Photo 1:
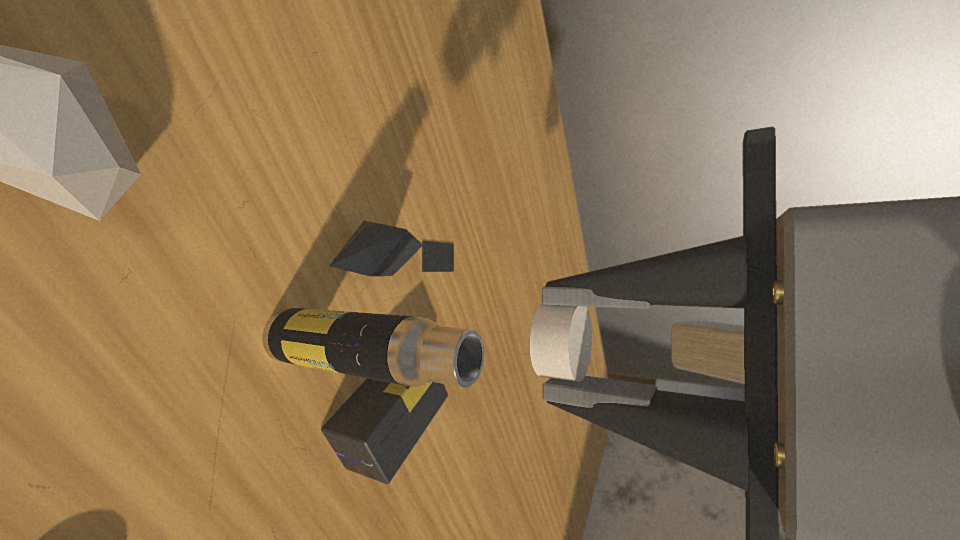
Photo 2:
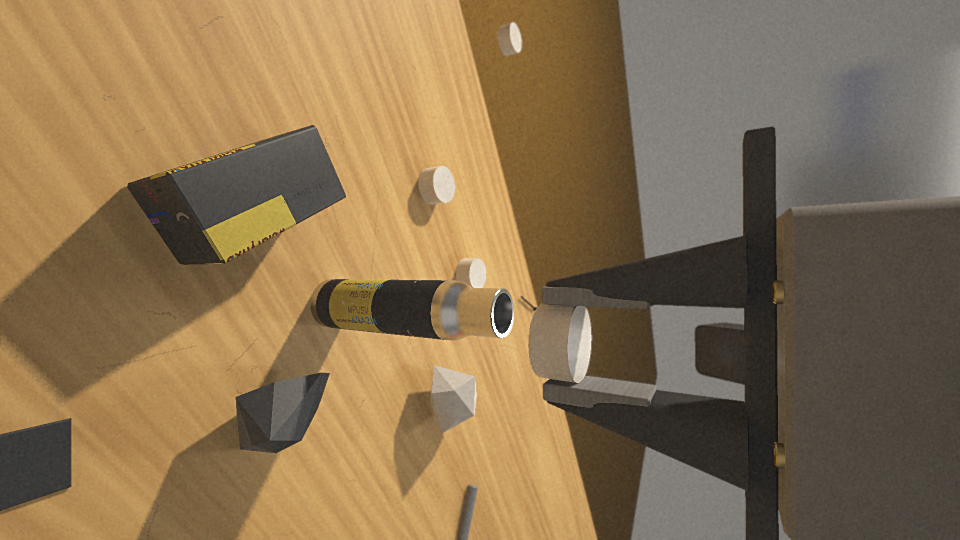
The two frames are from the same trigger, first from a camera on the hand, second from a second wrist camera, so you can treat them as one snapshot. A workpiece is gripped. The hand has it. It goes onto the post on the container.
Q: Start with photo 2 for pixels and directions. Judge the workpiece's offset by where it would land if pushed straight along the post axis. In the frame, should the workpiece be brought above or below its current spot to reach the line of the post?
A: Above

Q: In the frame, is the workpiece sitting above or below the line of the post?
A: Below

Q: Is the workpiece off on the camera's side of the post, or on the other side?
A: the camera's side

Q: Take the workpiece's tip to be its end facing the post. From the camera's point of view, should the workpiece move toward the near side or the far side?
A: Toward the far side.
